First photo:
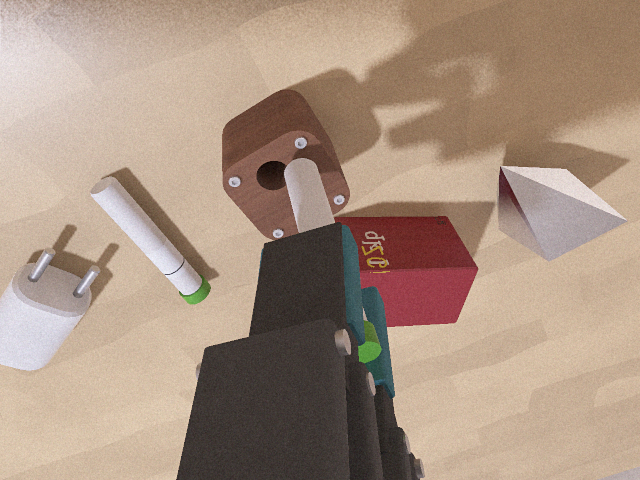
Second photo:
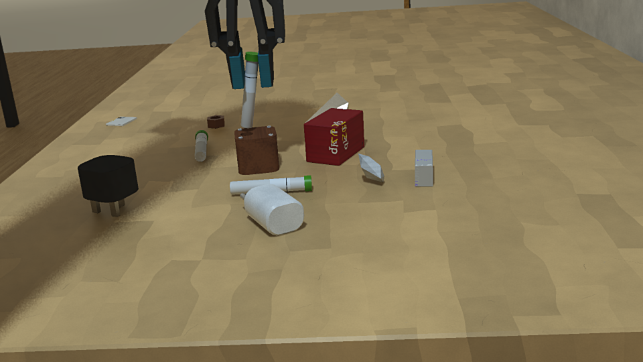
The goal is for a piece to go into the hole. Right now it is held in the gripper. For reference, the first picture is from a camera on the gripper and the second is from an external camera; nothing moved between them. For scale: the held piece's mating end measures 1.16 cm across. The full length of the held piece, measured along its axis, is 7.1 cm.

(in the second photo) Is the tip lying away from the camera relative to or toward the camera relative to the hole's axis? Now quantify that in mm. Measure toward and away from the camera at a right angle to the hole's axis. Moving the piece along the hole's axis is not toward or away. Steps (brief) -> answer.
The second photo: tip at [246, 126], hole at [246, 133]
The first photo: tip at [300, 170], hole at [273, 175]
Let g be the gap along the axis, d the offset away from the second photo's camera, and s the offset to the right in the second photo
s ≈ 0.7 mm
In the second photo it looks 7.1 mm out along the axis: 0.96 g + 0.29 d = 7.1
In the first photo it looks 9.3 mm across the axis (right is positive): 0.91 d + 0.41 s = 9.3
Solving: g = 4.4 mm, d = 9.9 mm
Answer: Away, 9.9 mm
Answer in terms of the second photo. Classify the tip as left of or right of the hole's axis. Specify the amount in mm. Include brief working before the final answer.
Tip at [246, 126], hole at [246, 133]
Gap along the axis ≈ 4.5 mm
Pushed straight in, it lands at [247, 130]
Its miss has a component of 0.7 px right
Scale that way ≈ 1.05 px/mm
Offset = 0.7 / 1.05 = 0.7 mm
Answer: Right, 0.7 mm
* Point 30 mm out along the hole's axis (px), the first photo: [282, 227]
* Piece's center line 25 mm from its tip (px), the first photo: [315, 222]
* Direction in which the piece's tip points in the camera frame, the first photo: [-0.22, -0.74, 0.63]
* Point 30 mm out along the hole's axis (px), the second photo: [243, 103]
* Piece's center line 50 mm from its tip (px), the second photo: [251, 75]
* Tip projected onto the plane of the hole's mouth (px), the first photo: [298, 163]
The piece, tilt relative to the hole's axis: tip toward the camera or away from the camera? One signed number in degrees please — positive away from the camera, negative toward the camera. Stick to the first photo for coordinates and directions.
-10
